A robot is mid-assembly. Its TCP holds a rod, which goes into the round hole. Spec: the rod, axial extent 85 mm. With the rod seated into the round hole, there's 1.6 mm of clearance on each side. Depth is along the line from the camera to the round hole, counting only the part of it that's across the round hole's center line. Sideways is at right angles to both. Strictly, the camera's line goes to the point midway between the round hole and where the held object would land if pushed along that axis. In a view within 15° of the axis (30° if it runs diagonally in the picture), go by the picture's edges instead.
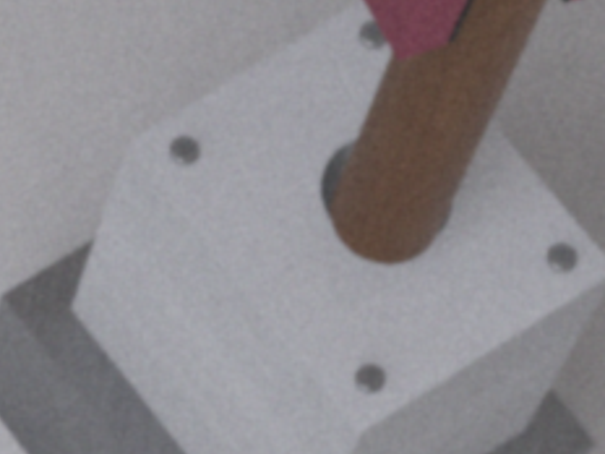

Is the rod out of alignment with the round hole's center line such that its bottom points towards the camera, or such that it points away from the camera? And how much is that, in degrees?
away, 3°

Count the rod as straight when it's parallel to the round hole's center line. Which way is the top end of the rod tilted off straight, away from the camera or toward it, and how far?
Toward the camera, 3 degrees

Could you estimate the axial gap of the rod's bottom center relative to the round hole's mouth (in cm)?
0.27 cm

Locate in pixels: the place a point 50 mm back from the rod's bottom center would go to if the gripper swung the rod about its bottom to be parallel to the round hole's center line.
(464, 43)

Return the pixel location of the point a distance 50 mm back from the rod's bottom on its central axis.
(453, 58)

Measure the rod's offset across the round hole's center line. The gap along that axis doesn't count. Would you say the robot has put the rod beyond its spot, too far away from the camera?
No

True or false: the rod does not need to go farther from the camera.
False

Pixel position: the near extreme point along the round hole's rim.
(362, 245)

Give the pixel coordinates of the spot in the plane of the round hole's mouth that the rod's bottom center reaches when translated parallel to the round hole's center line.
(381, 222)

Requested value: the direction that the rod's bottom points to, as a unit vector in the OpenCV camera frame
[0.04, 0.38, 0.92]

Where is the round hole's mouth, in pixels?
(386, 193)

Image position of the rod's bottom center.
(385, 214)

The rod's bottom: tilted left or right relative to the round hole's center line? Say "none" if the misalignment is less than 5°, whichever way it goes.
none

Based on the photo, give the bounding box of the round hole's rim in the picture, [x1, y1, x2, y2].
[320, 134, 452, 252]
